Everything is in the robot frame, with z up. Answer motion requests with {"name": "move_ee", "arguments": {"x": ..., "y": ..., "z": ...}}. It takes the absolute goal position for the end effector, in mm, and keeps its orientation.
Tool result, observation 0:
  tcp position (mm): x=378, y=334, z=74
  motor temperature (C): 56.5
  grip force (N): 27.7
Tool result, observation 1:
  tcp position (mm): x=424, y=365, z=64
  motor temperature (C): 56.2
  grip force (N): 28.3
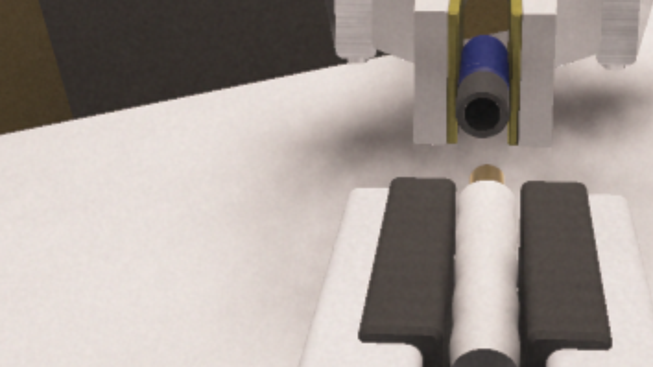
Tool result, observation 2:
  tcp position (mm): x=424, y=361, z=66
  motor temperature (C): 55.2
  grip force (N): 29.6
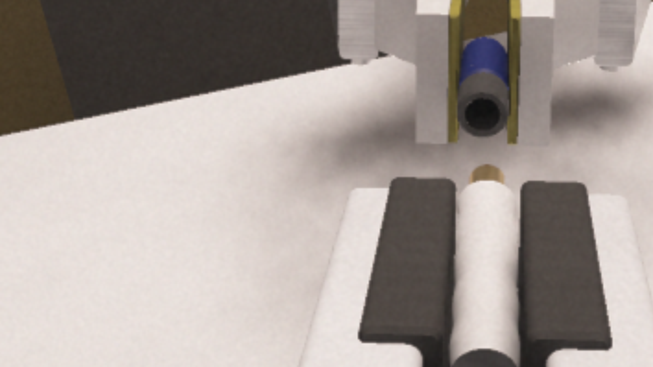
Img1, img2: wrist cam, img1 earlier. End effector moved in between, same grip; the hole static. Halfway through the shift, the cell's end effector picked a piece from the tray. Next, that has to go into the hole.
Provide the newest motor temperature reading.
55.2 C

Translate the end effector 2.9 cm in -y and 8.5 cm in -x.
{"name": "move_ee", "arguments": {"x": 339, "y": 332, "z": 66}}

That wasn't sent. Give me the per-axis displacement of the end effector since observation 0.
x=46, y=27, z=-8
